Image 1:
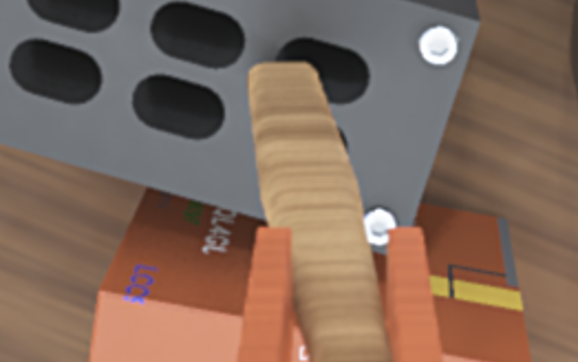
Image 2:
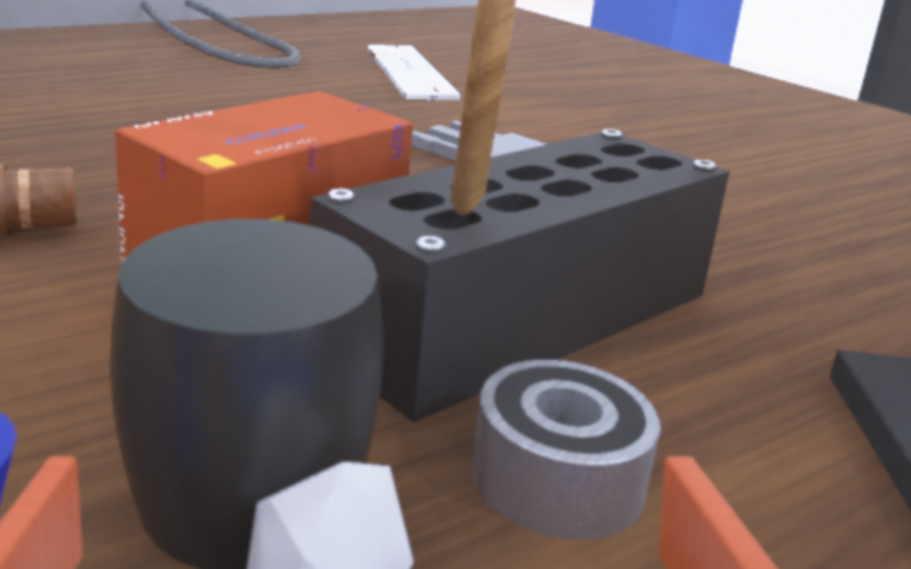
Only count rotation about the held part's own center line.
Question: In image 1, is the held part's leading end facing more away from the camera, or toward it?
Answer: Away
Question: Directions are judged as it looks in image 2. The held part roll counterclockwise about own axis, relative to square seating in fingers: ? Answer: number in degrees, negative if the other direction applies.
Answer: -1
